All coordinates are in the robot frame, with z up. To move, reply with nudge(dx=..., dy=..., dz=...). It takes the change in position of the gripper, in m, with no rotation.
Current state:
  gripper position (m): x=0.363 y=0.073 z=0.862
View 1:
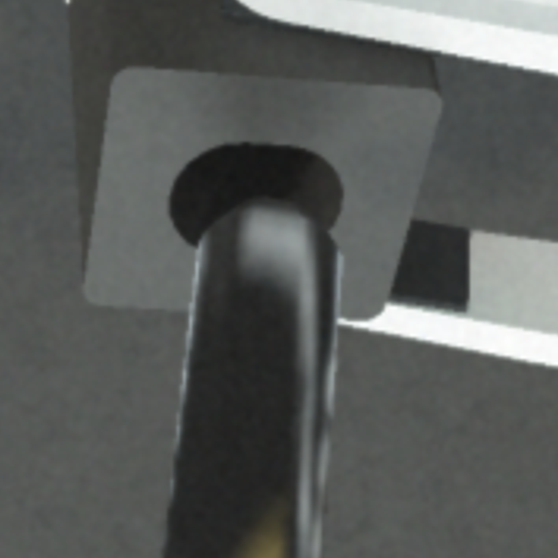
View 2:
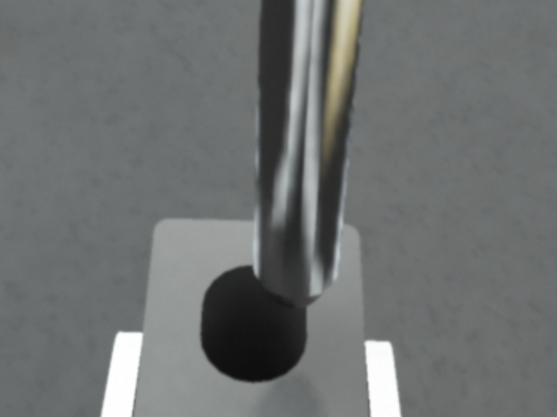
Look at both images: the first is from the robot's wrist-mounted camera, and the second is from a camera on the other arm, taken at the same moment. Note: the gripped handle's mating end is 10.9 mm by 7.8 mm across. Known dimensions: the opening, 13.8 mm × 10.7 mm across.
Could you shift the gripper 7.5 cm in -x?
nudge(dx=-0.075, dy=0.000, dz=0.000)
